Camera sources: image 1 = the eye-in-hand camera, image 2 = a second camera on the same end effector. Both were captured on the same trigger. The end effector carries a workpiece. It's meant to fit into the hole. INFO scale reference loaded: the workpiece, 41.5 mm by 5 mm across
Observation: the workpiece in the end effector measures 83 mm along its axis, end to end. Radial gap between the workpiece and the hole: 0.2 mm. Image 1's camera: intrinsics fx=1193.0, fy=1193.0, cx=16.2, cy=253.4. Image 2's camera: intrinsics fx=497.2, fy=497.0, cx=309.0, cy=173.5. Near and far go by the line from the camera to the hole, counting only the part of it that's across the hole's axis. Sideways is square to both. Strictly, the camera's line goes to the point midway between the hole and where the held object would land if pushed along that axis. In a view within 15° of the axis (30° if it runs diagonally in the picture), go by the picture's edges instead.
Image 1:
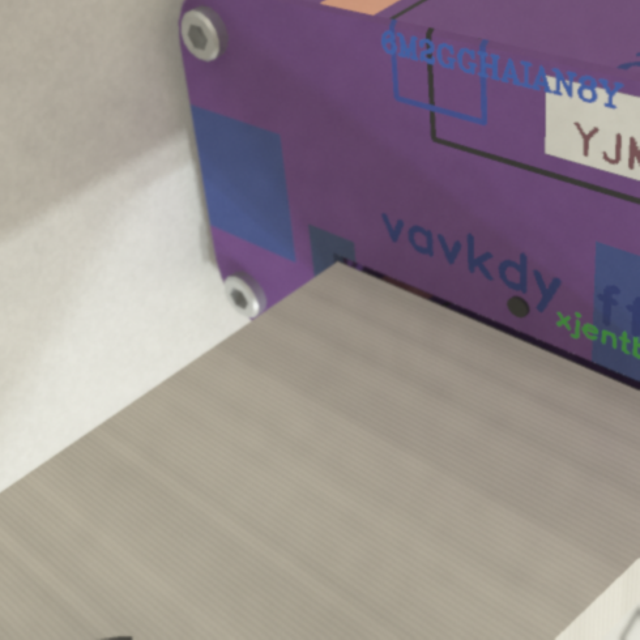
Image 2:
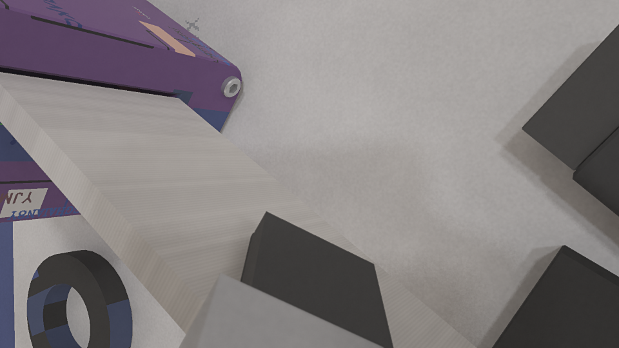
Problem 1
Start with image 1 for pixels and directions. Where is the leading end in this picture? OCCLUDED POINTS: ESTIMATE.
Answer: (518, 359)
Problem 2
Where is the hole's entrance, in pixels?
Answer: (520, 360)
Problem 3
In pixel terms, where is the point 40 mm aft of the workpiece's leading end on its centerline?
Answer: (193, 619)
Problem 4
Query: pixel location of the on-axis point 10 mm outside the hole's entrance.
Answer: (448, 417)
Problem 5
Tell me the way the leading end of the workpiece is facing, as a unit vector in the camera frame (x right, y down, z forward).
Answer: [0.79, -0.47, 0.39]
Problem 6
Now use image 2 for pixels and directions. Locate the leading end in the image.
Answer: (95, 97)
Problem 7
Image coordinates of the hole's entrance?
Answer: (95, 95)
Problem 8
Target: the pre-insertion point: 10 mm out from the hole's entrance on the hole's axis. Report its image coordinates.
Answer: (123, 122)
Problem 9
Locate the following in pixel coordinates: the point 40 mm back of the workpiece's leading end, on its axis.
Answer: (226, 220)
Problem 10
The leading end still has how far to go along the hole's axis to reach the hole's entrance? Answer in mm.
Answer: 0.2 mm
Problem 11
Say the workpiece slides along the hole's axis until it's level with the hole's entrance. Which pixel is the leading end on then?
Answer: (95, 96)
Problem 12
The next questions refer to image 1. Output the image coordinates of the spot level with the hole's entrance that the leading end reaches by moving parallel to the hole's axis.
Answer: (519, 358)
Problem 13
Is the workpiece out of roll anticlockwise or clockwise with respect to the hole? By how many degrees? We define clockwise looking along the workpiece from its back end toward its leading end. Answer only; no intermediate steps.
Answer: 0.0°
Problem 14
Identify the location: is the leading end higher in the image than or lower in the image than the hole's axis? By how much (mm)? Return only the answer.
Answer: Higher, 0.1 mm
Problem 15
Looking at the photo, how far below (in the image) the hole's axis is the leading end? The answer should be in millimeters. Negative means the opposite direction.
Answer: -0.1
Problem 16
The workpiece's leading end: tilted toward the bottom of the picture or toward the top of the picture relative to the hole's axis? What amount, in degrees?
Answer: Down, 0.1°
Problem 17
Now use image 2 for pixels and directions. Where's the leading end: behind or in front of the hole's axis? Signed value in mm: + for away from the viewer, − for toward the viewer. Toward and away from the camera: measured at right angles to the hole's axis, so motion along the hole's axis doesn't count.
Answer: 0.1
